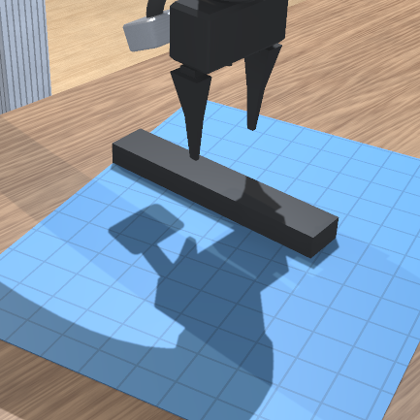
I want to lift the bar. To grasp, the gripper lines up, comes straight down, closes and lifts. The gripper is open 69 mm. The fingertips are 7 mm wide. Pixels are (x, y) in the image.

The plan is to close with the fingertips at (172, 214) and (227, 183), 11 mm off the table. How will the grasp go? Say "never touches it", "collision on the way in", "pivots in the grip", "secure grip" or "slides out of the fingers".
collision on the way in
